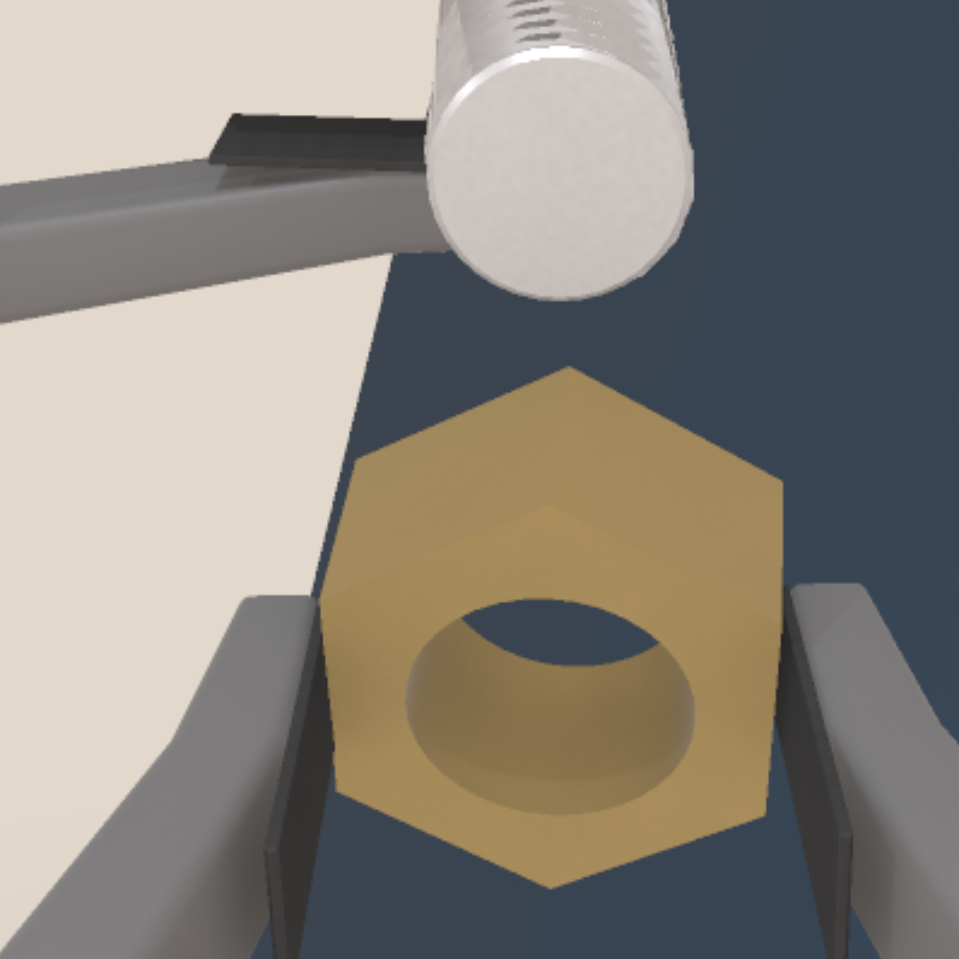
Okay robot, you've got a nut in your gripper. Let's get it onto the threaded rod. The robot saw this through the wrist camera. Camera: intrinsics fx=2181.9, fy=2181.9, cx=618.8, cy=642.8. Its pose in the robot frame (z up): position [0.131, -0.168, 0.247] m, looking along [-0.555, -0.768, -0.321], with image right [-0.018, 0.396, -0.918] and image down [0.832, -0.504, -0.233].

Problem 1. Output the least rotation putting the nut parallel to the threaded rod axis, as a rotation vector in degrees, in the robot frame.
[-2, 2, 9]
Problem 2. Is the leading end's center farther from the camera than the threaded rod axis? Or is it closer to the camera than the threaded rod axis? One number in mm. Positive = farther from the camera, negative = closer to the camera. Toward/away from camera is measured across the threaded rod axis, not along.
+30
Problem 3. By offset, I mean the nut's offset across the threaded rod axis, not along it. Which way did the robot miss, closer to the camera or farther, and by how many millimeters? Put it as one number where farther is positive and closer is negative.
+30 mm
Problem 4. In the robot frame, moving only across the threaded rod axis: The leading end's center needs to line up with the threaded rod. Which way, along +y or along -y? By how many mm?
25 mm +y
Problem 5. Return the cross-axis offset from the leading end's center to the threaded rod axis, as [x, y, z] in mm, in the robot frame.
[-11.9, 24.7, 11.1]
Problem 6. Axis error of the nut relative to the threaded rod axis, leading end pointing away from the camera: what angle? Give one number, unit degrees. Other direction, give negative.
-8
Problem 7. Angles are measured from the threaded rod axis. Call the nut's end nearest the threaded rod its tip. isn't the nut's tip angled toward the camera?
yes
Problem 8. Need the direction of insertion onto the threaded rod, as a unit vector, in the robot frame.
[-0.91, -0.39, -0.11]
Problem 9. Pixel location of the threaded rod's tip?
[560, 180]
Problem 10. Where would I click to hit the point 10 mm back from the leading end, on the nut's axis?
[558, 648]
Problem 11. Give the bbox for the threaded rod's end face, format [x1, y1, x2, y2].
[434, 57, 684, 296]
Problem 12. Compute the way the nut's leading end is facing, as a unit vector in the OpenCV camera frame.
[0.06, -0.65, 0.76]
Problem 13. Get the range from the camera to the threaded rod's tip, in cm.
16.1 cm
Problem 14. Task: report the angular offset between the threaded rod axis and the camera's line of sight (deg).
21
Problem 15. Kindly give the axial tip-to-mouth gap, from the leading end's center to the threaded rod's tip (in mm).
4
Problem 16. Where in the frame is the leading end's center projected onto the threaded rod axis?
[560, 203]
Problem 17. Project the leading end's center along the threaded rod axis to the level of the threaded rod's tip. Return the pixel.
[567, 537]
